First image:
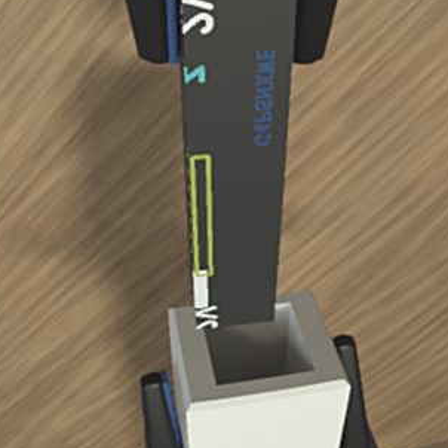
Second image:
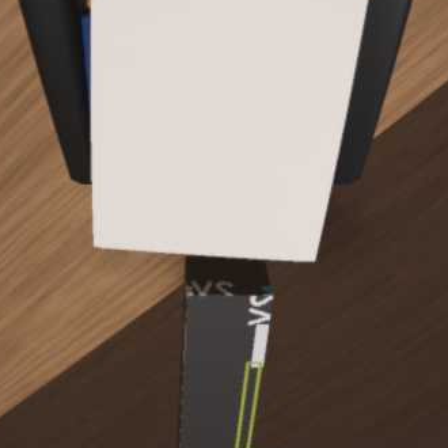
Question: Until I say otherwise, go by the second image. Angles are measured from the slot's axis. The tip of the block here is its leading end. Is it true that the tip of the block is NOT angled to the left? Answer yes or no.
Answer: no

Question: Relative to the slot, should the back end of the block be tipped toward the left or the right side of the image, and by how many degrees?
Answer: Toward the left side, 2 degrees

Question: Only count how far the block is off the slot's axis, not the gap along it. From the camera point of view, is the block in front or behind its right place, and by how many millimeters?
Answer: Behind, 1 mm

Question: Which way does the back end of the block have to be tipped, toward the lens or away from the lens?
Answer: Away from the lens

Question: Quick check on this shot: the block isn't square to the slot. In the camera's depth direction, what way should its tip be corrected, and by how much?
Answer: Toward the camera, 6°

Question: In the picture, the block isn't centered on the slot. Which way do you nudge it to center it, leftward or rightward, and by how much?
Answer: Leftward, 6 mm

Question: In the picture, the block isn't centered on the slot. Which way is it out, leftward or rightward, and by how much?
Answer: Rightward, 6 mm

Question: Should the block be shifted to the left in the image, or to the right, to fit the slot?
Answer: It should be shifted to the left.
